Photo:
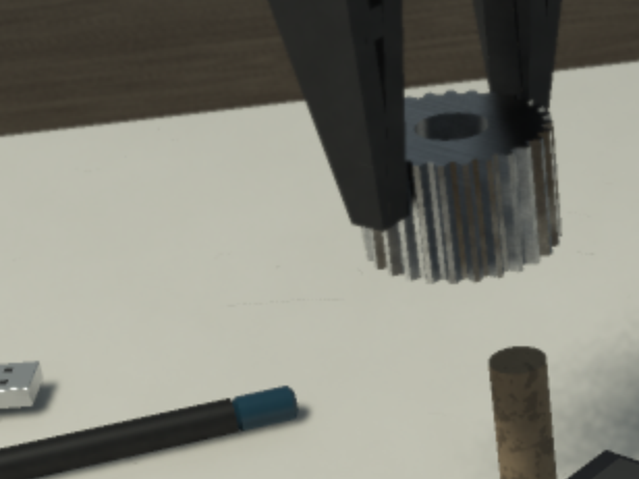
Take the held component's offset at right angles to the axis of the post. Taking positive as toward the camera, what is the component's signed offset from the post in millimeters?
+6.6 mm
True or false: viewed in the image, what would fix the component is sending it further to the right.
True
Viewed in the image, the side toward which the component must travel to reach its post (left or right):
Right
